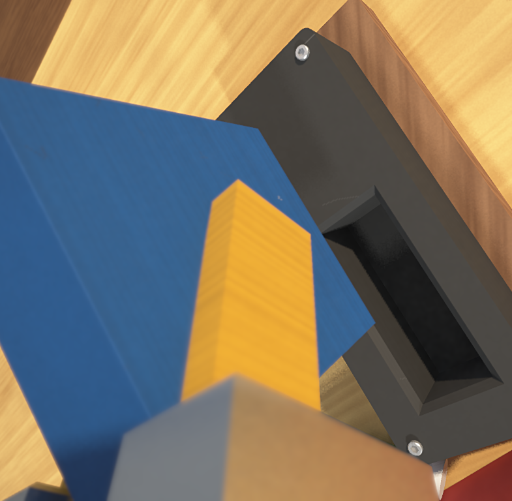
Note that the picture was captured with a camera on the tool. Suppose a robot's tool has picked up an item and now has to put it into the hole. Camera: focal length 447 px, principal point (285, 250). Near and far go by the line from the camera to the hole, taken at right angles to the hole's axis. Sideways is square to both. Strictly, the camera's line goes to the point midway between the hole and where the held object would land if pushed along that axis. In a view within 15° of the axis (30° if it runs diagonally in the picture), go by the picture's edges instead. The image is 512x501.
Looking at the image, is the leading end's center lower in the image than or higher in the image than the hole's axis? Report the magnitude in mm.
Higher, 26.8 mm
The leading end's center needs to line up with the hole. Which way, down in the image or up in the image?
Down
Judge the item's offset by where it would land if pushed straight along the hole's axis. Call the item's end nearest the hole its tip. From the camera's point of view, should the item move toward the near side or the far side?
Toward the near side.
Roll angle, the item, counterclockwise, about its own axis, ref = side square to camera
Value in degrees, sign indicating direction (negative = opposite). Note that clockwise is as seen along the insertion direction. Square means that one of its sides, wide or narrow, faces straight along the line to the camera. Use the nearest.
18
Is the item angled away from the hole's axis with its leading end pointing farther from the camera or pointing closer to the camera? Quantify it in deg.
Farther, 3°
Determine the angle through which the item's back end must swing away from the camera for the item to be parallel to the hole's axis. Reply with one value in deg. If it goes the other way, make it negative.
3
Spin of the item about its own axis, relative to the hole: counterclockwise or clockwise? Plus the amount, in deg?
Clockwise, 1°
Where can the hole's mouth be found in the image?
(397, 302)
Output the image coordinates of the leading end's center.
(285, 243)
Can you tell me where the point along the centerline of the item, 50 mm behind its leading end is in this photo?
(132, 283)
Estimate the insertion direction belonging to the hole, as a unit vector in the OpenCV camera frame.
[0.50, -0.15, 0.85]
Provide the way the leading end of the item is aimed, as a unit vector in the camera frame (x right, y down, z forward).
[0.46, -0.14, 0.88]
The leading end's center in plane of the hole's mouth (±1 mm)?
No
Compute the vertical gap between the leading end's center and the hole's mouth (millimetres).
22.5 mm
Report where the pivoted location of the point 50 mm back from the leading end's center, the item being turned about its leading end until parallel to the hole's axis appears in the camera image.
(122, 287)
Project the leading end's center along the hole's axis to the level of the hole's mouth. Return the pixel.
(323, 232)
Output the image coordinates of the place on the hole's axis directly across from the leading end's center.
(369, 326)
